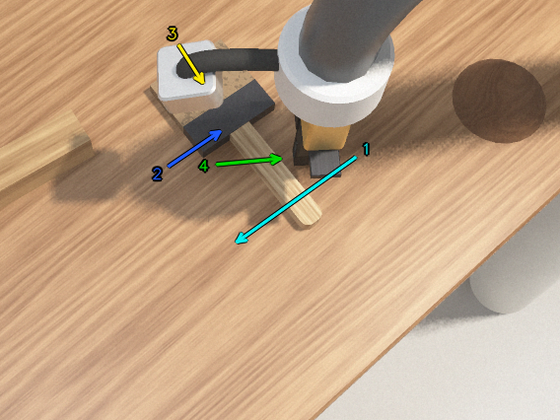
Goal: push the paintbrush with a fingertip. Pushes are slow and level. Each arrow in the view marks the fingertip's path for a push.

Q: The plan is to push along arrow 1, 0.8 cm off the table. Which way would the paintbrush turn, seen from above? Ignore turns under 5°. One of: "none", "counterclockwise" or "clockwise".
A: clockwise
